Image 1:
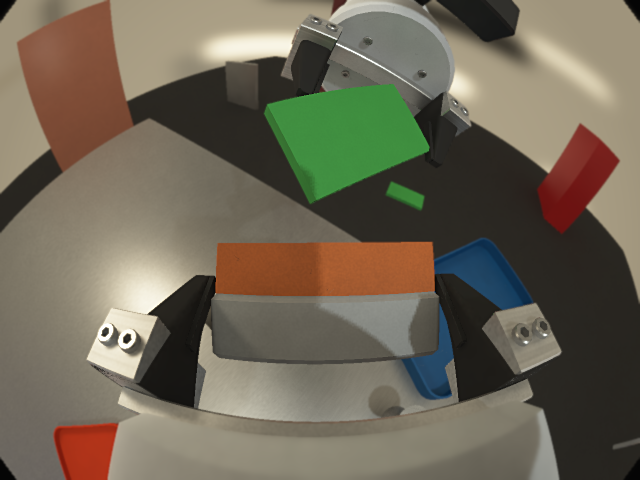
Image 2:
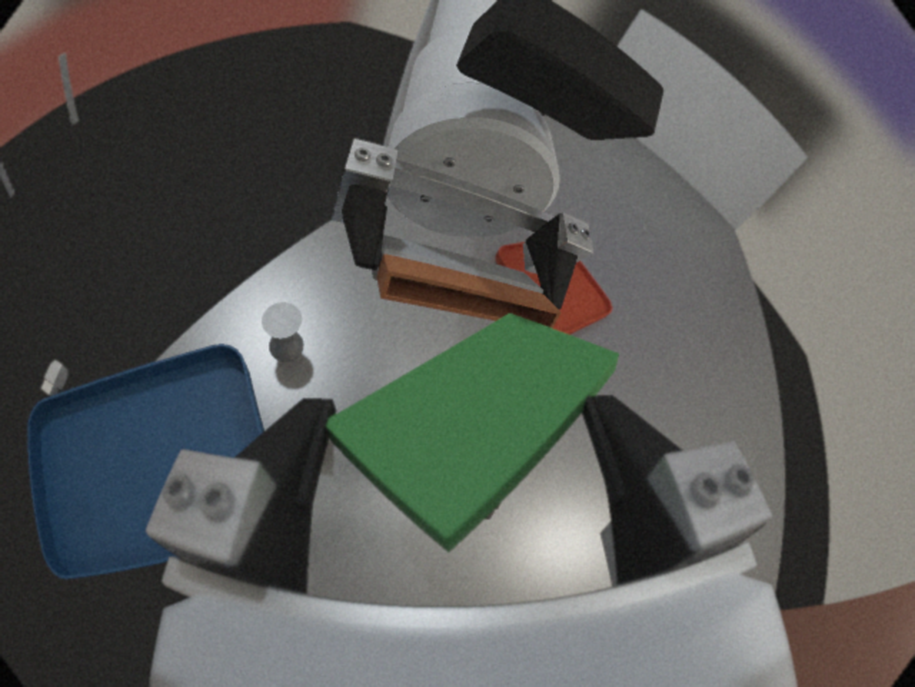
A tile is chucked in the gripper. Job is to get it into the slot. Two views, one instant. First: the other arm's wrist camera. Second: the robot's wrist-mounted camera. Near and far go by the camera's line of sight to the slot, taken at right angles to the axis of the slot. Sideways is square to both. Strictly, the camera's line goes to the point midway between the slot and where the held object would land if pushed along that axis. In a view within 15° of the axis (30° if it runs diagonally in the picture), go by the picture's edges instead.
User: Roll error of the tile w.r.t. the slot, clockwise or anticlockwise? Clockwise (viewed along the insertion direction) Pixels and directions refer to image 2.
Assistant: Anticlockwise
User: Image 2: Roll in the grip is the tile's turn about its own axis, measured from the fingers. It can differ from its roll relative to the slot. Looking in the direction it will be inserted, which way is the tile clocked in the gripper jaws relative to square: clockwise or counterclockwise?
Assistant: Counterclockwise
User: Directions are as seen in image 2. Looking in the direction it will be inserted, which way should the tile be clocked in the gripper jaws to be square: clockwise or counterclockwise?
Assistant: Clockwise
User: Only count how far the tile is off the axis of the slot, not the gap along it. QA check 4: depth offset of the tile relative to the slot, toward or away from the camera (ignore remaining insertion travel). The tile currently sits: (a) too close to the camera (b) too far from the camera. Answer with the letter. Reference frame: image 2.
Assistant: a
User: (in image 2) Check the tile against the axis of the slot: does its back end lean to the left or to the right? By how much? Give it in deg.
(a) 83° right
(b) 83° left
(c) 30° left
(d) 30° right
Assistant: d
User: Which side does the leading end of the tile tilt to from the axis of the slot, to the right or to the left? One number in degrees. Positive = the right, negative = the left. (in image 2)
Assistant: -30
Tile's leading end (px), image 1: (382, 171)
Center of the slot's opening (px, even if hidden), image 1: (326, 245)
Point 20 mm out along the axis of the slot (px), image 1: (325, 188)
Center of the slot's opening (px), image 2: (481, 305)
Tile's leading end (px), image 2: (434, 366)
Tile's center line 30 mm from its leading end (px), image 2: (528, 416)
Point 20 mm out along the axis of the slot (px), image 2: (502, 335)
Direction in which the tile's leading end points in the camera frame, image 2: [-0.73, -0.33, 0.60]
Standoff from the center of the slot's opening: 30.9 mm
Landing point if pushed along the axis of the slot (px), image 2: (413, 309)
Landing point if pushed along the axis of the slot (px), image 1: (388, 247)
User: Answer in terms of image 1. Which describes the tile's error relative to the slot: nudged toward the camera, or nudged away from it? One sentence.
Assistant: It's nudged away from the camera.
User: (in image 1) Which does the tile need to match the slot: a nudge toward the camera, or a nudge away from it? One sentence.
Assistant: It needs a nudge toward the camera.
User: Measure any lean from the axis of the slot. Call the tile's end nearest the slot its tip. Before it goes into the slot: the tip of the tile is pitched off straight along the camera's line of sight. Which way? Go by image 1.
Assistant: Away from the lens
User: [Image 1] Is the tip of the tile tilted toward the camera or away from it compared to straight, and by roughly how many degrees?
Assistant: Away from the camera, 21°
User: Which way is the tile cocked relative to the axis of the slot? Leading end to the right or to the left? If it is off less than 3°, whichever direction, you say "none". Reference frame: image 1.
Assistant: Right
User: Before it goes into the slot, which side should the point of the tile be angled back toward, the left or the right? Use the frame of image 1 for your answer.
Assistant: It should be angled back toward the left.
